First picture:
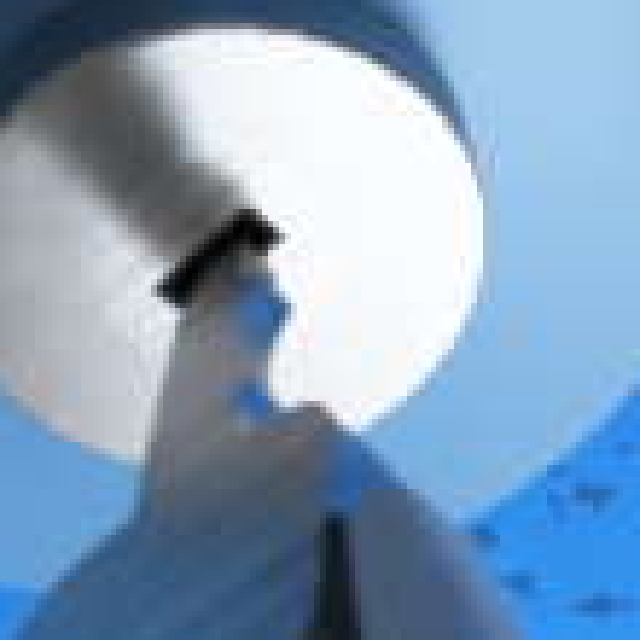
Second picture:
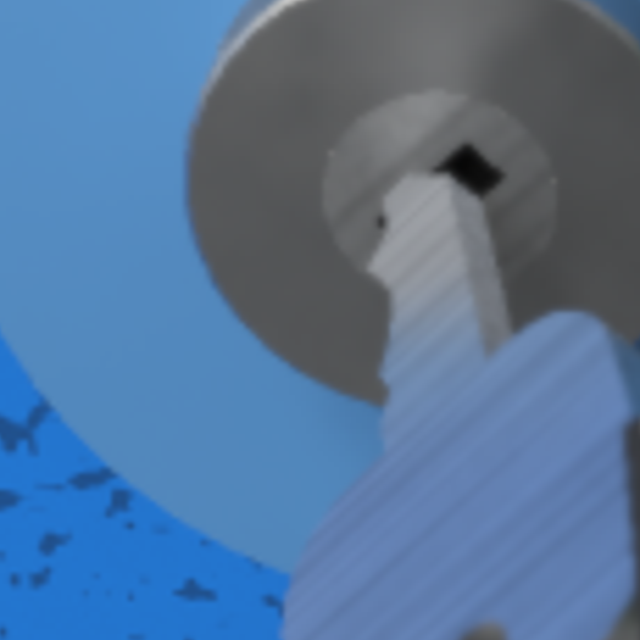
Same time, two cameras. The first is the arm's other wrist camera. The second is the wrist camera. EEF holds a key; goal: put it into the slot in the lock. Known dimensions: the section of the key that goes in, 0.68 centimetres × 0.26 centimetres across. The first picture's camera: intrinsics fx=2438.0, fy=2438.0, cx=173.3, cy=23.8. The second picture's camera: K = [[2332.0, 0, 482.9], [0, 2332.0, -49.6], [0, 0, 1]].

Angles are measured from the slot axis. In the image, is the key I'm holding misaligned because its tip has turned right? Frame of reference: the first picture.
Yes

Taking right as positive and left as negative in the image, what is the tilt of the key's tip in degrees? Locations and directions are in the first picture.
11°

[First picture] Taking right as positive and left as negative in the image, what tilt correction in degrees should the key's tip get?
-11°

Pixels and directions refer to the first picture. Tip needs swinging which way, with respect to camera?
Toward the camera.

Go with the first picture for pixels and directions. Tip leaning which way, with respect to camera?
Away from the camera.

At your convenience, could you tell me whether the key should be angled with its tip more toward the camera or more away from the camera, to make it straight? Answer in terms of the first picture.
Toward

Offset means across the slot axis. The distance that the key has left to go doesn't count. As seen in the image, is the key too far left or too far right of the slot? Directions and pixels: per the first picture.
Too far right

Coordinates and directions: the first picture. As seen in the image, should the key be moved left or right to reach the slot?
Left
